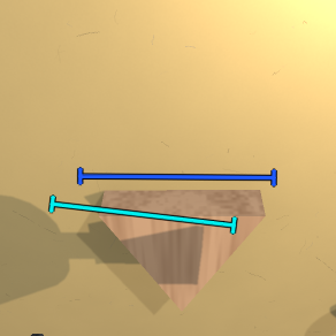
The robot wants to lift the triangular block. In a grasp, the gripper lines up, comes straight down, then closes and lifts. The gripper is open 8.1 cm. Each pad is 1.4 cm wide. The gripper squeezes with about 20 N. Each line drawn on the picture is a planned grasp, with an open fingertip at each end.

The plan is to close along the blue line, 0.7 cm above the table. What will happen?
The fingers miss it, and close on air.
